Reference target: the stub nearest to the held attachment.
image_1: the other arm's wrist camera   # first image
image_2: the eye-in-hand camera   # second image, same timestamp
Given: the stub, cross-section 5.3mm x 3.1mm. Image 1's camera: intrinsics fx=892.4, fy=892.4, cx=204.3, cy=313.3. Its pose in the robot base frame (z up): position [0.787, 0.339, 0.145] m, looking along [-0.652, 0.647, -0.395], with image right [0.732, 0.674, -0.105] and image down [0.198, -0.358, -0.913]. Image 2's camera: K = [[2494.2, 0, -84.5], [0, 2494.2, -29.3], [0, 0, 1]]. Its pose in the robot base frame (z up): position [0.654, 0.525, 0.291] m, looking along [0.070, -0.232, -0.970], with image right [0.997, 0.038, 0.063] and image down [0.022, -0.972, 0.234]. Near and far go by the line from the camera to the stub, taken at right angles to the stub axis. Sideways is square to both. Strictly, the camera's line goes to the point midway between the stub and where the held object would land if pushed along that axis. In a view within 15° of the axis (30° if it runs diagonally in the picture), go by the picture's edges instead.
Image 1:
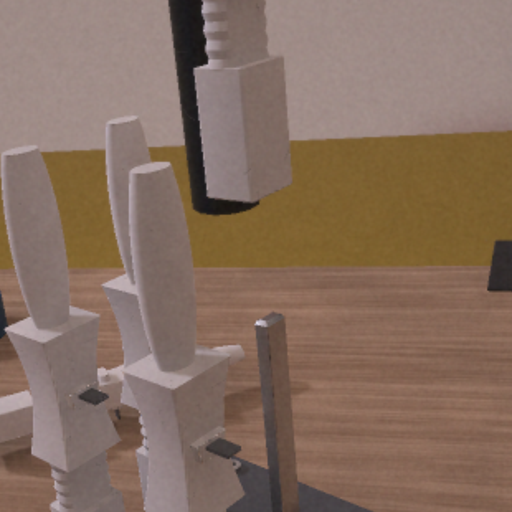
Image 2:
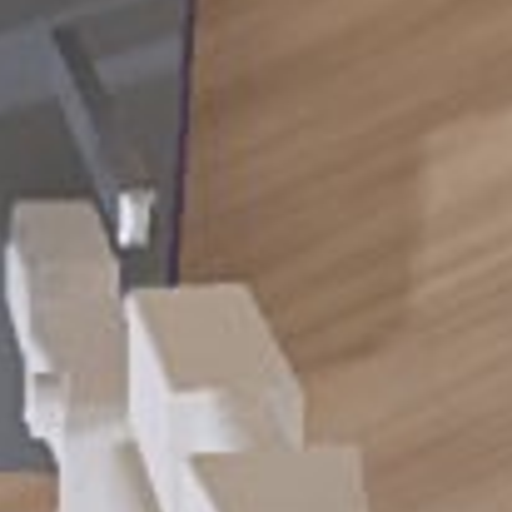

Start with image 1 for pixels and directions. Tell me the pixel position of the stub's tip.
[269, 316]
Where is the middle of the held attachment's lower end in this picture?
[250, 190]
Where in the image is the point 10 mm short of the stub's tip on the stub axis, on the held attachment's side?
[265, 264]
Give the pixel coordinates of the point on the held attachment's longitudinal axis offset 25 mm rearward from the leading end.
[236, 36]
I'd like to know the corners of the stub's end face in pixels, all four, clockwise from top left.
[256, 319], [272, 310], [282, 313], [266, 322]
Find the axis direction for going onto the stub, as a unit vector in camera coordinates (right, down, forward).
[0.11, 0.91, 0.40]
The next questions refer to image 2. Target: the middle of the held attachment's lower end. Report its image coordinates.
[187, 353]
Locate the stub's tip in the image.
[139, 222]
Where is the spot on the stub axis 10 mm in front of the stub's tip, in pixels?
[156, 260]
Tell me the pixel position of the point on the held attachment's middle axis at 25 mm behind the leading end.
[247, 488]
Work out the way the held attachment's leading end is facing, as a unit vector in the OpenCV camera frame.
[-0.06, -0.23, 0.97]
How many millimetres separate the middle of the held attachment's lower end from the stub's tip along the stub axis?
24.3 mm
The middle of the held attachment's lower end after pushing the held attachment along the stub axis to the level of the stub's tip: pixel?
[142, 251]
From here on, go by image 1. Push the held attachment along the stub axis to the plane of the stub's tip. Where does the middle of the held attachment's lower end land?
[261, 322]
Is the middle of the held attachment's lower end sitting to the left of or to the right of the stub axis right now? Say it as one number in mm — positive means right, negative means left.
-1.5
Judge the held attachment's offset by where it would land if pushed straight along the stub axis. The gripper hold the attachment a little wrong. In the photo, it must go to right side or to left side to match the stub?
Right side
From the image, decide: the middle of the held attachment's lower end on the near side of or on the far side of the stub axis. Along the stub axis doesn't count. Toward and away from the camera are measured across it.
near side
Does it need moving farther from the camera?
Yes.
